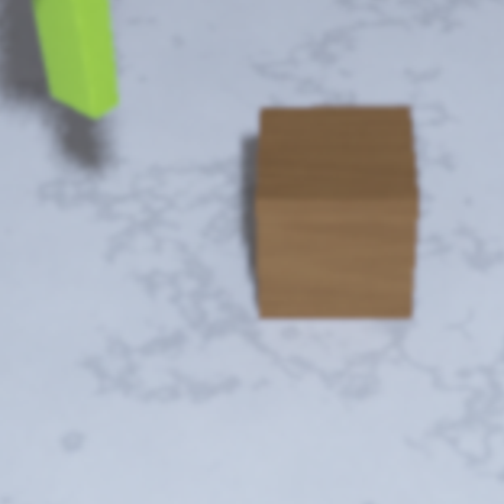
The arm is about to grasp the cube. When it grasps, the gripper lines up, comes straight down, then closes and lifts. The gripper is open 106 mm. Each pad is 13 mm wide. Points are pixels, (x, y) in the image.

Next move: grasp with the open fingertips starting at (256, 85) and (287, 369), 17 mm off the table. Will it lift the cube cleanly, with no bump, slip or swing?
Yes.
